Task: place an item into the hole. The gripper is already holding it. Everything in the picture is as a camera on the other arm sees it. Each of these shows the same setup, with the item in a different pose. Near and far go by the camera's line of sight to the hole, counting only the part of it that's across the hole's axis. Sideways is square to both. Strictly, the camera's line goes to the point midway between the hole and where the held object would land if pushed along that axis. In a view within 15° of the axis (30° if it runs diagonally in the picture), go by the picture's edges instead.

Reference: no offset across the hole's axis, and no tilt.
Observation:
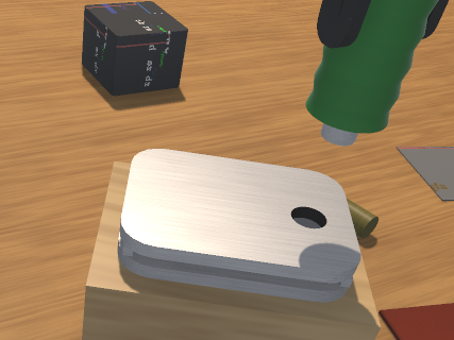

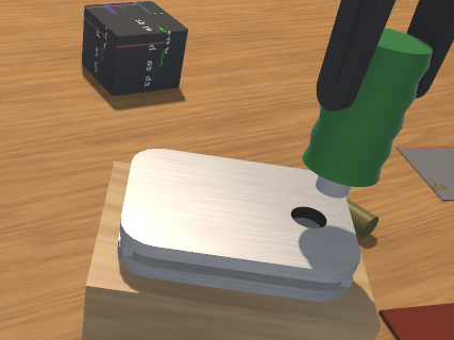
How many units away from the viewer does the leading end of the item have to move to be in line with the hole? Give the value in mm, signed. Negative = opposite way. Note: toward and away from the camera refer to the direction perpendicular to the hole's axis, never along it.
1.4
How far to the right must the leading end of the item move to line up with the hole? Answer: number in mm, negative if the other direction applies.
-3.5
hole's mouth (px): (308, 217)
